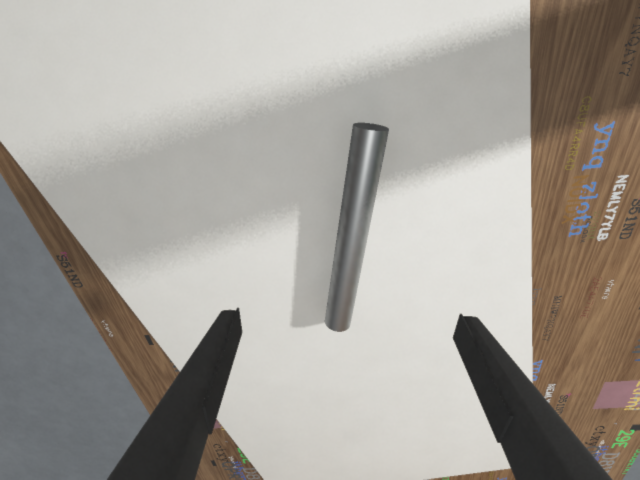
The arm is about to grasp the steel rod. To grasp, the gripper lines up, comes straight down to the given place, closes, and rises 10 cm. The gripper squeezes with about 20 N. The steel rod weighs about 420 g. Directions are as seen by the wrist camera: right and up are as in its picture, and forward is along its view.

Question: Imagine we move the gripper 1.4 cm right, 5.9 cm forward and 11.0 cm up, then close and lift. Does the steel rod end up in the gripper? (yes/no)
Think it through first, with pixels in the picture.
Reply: Open fingertips: [290, 100] and [438, 103]
Their height above the table: 1.0 cm
Way in: clear.
Between the pads: nothing. They close 0.6 cm to the side of it.
Answer: no

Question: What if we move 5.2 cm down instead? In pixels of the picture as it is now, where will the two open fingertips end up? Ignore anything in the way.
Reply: [241, 453] and [455, 460]

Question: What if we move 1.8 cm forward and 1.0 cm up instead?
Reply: [250, 288] and [439, 292]

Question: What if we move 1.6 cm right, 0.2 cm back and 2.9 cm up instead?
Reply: [282, 246] and [500, 251]

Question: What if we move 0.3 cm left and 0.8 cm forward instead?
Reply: [237, 315] and [439, 320]

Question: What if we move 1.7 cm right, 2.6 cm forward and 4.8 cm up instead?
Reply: [290, 203] and [469, 207]

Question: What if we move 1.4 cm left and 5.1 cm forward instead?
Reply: [236, 297] and [390, 301]

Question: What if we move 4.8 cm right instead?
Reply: [364, 320] and [580, 325]
